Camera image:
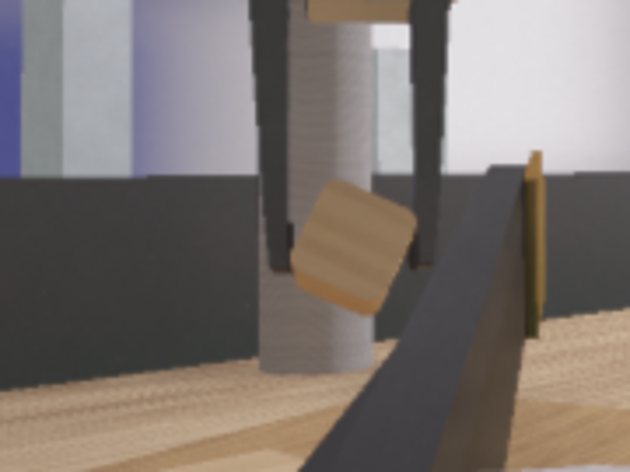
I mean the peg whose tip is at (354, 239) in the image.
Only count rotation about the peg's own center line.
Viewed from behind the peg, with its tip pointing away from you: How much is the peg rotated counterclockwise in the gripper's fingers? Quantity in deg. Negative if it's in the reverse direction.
26
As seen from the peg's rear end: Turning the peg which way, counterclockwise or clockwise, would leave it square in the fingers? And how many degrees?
Clockwise, 26°
